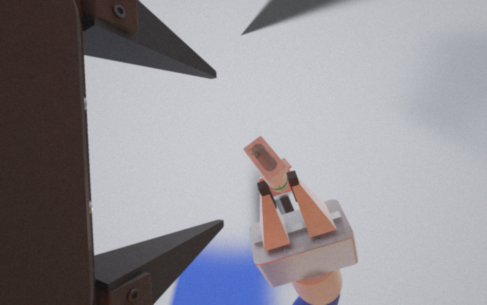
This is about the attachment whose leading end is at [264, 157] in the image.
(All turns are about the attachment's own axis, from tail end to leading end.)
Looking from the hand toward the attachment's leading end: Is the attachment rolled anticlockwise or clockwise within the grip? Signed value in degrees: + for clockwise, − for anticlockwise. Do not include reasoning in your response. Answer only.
19.8
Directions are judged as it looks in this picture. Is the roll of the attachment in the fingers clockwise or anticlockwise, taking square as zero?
Anticlockwise
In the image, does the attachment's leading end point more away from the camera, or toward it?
Toward
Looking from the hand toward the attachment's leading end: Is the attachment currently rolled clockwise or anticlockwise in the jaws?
Clockwise
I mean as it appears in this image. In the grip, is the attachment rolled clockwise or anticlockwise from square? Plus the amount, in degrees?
19.8 degrees anticlockwise
